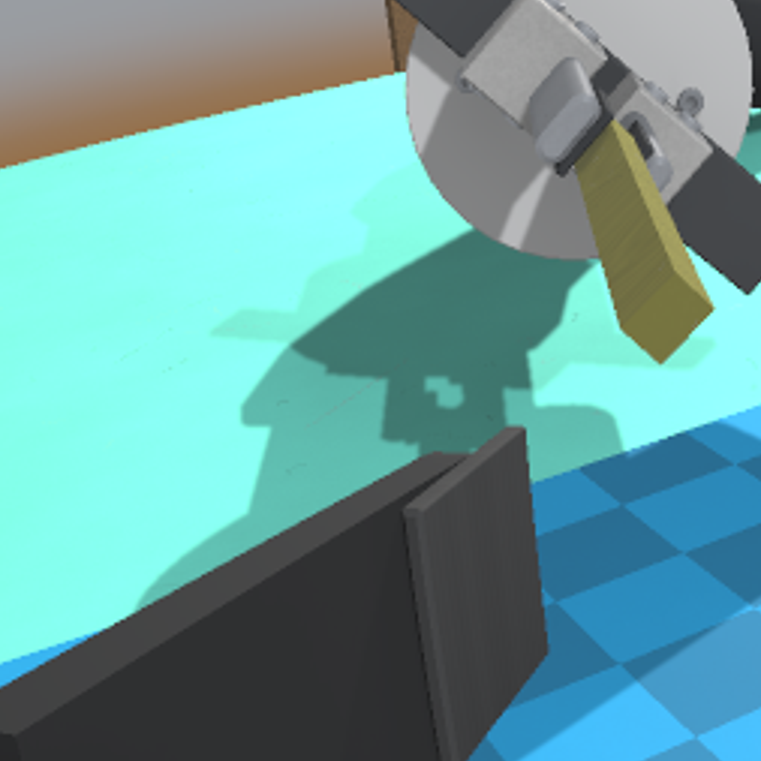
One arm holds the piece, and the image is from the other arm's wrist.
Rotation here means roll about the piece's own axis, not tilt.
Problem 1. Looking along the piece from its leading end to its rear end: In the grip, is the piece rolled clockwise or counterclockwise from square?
Clockwise
